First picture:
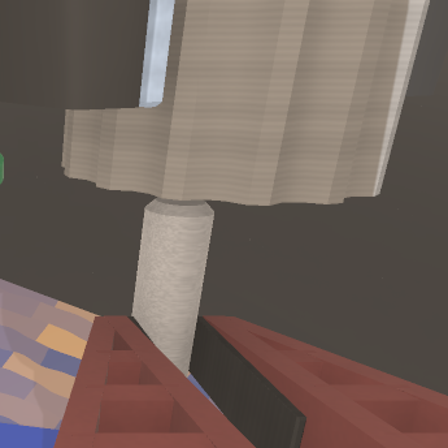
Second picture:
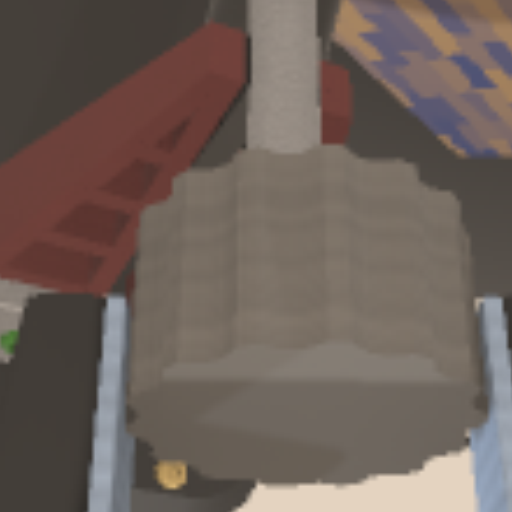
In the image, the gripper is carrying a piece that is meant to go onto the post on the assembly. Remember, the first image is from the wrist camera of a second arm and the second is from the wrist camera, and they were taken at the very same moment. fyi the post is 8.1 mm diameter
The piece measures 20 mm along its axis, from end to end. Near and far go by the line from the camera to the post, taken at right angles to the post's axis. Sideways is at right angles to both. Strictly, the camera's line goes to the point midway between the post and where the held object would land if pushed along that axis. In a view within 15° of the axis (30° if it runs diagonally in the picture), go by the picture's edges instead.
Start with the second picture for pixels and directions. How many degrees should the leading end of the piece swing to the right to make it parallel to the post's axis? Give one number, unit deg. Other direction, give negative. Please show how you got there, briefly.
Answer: Leading end at [301, 245]
20 mm back along its center line: [304, 420]
If it were straight, that would be at [304, 420]
The difference has a component of 0.0 px to the left
At about 10.38 px/mm, that's 0.0 / 10.38 = 0.0 mm
Its tail end leans asin(0.0 / 20) = 0° that way
Answer: 0
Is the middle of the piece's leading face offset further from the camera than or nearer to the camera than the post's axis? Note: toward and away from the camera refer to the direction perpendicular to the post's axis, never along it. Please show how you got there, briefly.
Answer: The second picture: leading end at [301, 245], post at [284, 207]
The first picture: leading end at [208, 173], post at [180, 200]
Let g be the gap along the axis, d the offset away from the second picture's camera, and s the offset to the right in the second picture
s ≈ 1.7 mm
In the second picture it looks 4.1 mm out along the axis: 0.82 g + 0.57 d - 0.01 s = 4.1
In the first picture it looks 3.4 mm out along the axis: 0.98 g - 0.13 d + 0.15 s = 3.4
Solving: g = 3.5 mm, d = 2.2 mm
Answer: Further
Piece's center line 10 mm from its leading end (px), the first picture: [222, 84]
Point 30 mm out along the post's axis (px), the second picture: [287, 477]
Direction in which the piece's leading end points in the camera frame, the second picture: [0.00, -0.85, 0.52]
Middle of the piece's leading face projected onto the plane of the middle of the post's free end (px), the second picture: [300, 218]
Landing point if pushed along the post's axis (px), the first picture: [204, 202]
